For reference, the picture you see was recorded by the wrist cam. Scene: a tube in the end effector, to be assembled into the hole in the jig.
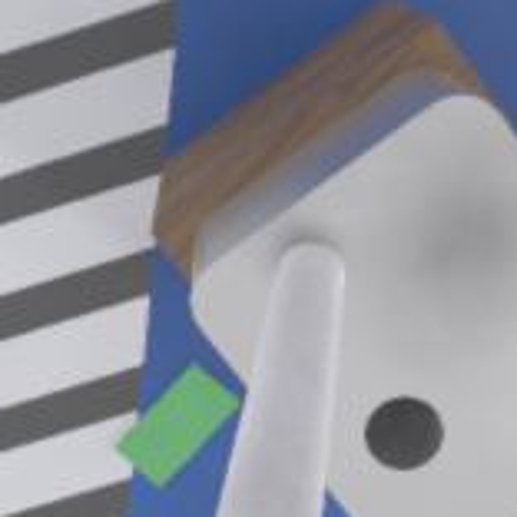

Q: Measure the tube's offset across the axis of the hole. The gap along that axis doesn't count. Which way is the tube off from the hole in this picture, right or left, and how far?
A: Left, 5.9 mm

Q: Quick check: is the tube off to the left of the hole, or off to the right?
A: It's off to the left.

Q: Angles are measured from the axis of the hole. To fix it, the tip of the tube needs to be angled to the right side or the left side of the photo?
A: It needs to be angled to the left side.

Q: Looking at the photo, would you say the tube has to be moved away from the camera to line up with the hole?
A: Yes
